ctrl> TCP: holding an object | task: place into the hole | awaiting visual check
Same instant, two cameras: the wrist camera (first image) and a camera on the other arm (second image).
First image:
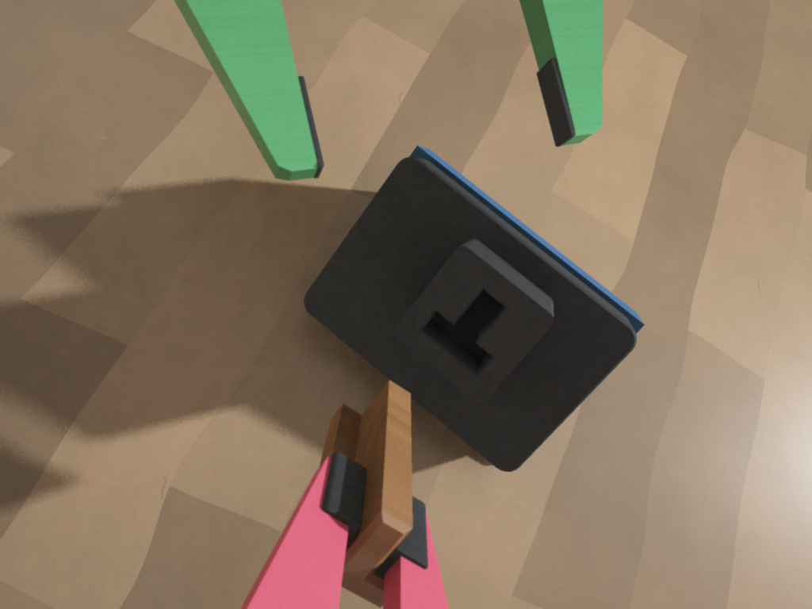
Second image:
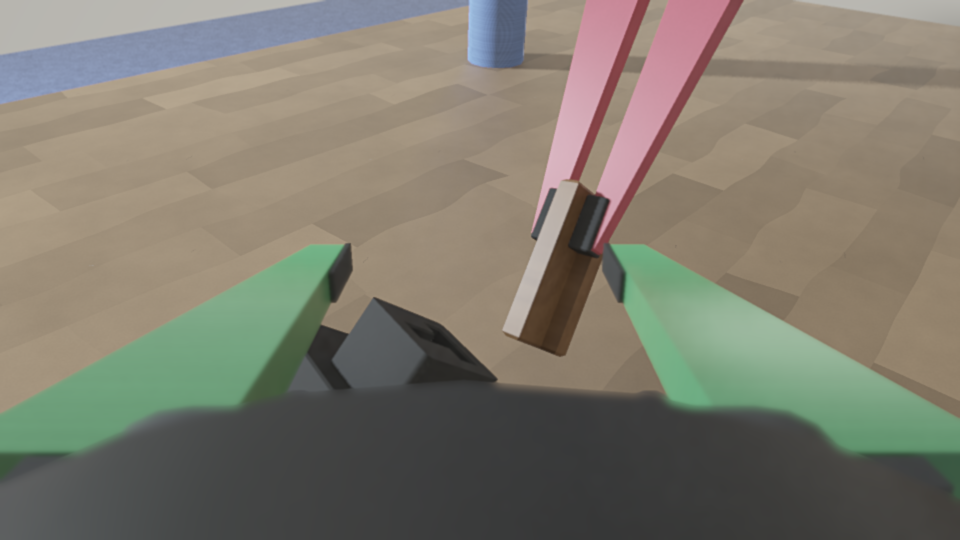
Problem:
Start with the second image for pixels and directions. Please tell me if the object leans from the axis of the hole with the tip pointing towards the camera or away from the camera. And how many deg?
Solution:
towards, 9°
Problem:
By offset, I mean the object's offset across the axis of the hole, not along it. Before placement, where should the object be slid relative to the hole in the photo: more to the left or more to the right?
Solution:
It should be slid more to the left.
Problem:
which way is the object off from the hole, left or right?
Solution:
right
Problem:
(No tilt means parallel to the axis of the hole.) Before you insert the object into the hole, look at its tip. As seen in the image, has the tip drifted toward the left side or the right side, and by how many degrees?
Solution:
The right side, 13 degrees
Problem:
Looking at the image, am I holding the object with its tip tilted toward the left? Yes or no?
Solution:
No
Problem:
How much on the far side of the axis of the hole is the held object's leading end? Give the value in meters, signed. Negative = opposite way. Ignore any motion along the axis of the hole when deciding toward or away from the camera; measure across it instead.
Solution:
0.022
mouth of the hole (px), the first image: (471, 326)
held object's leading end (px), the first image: (379, 410)
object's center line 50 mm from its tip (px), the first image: (368, 541)
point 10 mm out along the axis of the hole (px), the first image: (466, 335)
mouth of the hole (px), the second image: (435, 338)
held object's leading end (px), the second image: (525, 343)
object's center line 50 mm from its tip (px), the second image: (580, 202)
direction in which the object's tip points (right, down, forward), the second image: [-0.37, 0.93, -0.07]
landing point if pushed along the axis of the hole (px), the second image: (507, 370)
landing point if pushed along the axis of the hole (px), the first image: (389, 396)
